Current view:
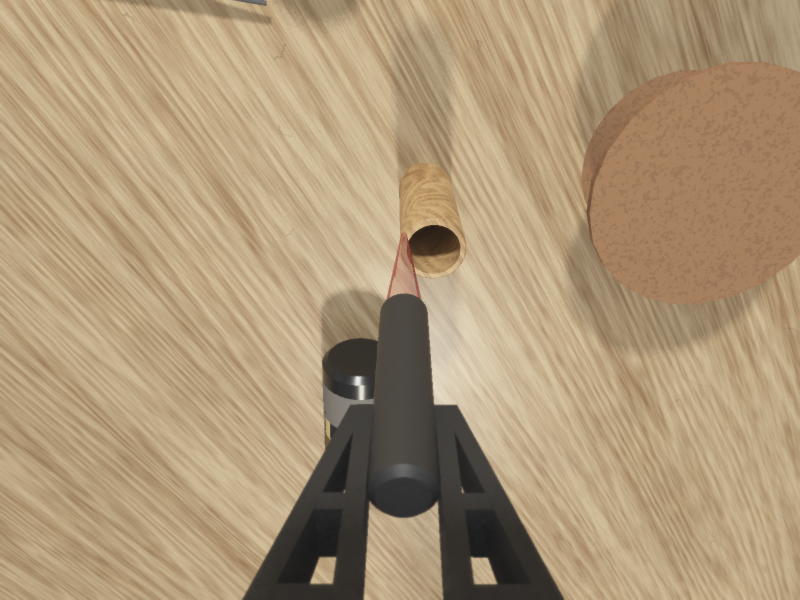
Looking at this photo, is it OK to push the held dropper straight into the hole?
No. Shift the held dropper 6.8 mm right and 5.1 mm farther from the camera. Then slide it straight in.
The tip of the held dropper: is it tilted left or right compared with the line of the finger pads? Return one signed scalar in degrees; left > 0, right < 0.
0
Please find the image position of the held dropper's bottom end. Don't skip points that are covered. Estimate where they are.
x=404, y=235
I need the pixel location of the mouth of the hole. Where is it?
x=433, y=249
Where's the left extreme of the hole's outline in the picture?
x=406, y=252
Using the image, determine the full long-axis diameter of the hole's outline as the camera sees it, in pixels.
54
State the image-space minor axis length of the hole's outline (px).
48
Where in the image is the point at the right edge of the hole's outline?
x=460, y=247
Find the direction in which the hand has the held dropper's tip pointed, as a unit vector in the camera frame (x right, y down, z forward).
[0.00, -0.47, 0.88]
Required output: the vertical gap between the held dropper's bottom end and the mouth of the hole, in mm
1.0
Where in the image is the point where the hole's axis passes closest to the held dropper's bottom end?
x=433, y=251
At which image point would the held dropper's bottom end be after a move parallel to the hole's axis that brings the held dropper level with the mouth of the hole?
x=403, y=233
